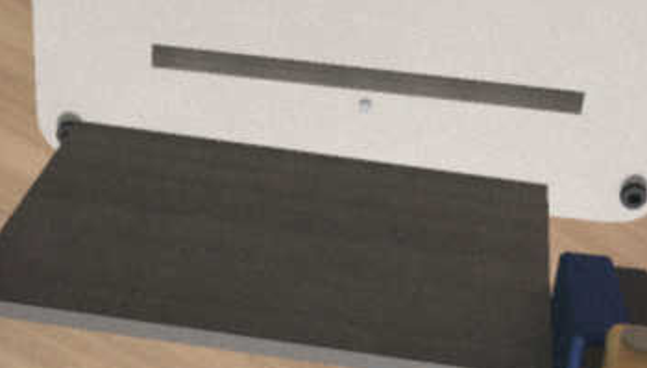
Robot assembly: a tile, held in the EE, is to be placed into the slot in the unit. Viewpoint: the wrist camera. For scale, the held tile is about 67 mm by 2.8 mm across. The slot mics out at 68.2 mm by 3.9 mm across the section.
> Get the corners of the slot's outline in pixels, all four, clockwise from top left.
[151, 43], [585, 92], [580, 114], [151, 67]

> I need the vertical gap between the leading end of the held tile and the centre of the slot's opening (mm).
23

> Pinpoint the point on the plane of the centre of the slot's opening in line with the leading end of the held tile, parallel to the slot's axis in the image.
[323, 98]

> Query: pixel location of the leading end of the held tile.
[310, 159]

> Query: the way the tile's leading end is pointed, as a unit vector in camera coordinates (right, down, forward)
[0.11, -0.53, 0.84]

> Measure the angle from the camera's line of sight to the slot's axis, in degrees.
22

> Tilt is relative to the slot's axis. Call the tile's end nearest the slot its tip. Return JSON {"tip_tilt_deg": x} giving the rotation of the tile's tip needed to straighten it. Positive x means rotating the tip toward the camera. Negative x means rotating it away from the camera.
{"tip_tilt_deg": -5}

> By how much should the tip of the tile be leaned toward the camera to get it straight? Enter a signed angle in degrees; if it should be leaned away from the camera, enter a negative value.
-5°

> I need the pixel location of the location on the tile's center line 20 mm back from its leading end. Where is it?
[285, 238]

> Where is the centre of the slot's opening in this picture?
[367, 79]

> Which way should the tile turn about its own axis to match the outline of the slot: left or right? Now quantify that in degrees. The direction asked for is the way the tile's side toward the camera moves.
0°

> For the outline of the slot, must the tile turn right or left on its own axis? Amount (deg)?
0°

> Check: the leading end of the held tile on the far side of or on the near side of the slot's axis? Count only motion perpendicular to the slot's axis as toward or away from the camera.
Far side

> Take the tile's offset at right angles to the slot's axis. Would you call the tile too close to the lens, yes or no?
No
